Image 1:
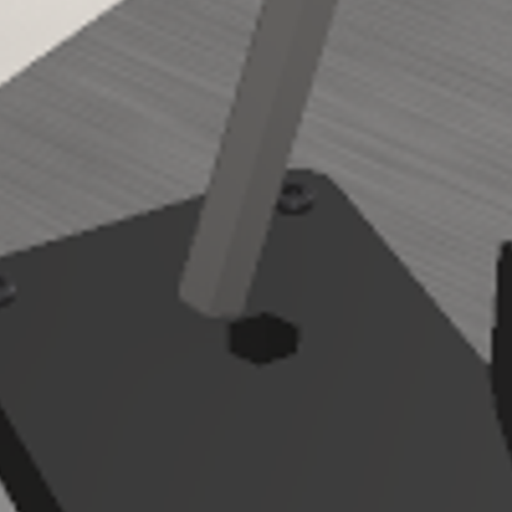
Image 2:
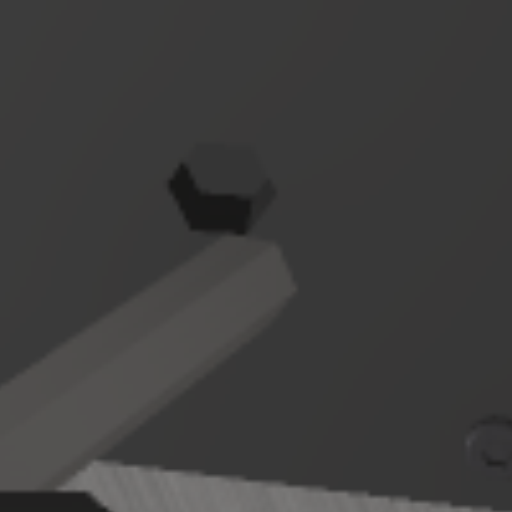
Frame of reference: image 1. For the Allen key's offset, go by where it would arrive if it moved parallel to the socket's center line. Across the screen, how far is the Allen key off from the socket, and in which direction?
5.0 mm to the left

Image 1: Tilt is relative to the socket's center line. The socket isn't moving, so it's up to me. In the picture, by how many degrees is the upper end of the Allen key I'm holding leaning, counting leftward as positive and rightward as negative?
-17.8°

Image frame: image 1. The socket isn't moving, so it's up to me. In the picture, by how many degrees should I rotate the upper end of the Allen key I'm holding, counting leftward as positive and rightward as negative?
17.8°

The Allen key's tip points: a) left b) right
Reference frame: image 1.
a

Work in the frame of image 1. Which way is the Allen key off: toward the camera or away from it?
Away from the camera, 4.9 mm.

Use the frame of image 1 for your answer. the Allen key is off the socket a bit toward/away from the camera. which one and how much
away, 4.9 mm

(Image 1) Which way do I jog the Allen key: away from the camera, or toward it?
toward

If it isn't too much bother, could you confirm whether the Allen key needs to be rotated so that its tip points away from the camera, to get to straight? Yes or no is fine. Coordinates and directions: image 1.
Yes

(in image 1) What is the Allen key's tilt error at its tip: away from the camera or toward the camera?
The tip is off by 5.5° toward the camera.

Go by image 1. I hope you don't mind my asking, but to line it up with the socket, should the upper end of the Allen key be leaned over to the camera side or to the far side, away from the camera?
Camera side
